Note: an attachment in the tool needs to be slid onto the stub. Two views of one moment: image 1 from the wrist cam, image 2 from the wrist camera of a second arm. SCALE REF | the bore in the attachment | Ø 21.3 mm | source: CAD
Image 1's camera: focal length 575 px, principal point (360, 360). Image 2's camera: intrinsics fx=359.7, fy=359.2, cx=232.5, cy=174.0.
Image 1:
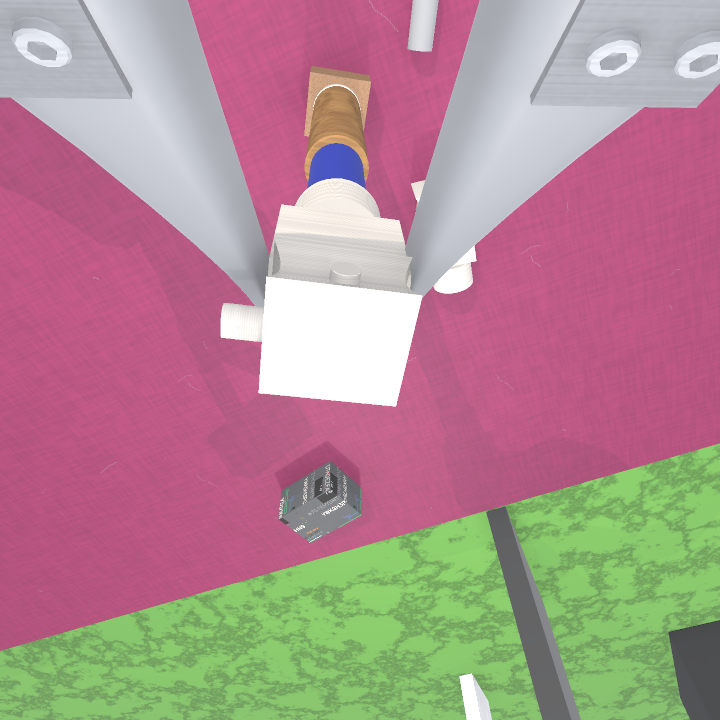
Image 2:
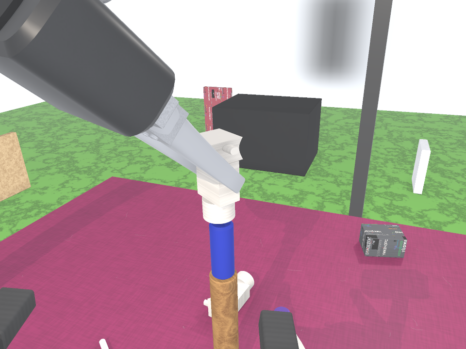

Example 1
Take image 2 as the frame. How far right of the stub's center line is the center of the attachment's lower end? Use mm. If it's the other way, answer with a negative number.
-1.4

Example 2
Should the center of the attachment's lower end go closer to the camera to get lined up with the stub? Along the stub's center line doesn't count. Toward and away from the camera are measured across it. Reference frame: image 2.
no

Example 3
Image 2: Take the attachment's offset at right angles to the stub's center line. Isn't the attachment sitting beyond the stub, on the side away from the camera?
No

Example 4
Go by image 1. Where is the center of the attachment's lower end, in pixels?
(336, 222)

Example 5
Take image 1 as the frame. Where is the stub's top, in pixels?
(336, 219)

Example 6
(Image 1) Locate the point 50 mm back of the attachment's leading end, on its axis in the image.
(336, 307)

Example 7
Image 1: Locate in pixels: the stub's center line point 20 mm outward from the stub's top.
(336, 246)

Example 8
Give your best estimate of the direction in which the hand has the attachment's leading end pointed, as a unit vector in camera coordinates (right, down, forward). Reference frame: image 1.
[-0.03, -0.57, 0.82]

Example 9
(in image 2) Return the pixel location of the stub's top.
(221, 222)

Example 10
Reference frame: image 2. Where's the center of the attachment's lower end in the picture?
(219, 215)

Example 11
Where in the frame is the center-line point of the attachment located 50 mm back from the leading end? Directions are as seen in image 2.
(216, 156)

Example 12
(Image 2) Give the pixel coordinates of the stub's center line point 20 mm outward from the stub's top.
(220, 200)

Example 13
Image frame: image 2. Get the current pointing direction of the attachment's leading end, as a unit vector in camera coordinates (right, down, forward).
[0.02, 0.92, 0.40]

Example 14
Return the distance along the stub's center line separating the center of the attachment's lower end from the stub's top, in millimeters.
7.0 mm

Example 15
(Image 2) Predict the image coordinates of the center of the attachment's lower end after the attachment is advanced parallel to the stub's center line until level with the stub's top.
(219, 223)

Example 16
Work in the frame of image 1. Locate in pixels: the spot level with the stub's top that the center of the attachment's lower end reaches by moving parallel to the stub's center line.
(336, 213)
